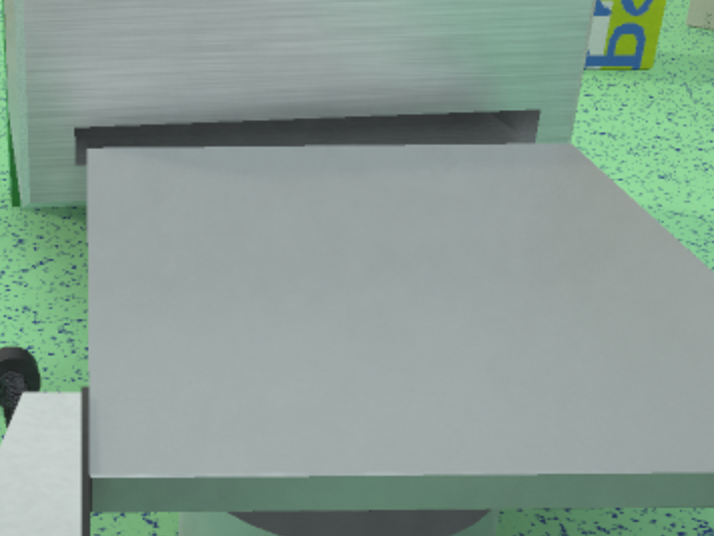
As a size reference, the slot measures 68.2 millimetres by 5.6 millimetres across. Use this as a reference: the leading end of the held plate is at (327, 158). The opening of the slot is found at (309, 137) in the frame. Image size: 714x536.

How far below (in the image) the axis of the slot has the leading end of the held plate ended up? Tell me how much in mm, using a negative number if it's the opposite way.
-0.1
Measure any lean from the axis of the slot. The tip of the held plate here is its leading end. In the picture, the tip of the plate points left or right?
right
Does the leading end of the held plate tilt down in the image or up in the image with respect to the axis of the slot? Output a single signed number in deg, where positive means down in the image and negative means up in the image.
0
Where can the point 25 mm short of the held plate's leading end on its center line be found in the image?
(364, 227)
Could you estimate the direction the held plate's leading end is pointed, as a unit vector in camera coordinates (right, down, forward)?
[0.00, -0.46, 0.89]
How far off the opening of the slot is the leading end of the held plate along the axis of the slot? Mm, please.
9.6 mm
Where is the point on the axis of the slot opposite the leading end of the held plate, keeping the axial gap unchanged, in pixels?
(327, 158)
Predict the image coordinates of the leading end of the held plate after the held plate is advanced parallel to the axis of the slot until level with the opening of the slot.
(309, 136)
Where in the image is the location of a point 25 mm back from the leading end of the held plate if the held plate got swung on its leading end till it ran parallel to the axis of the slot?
(384, 226)
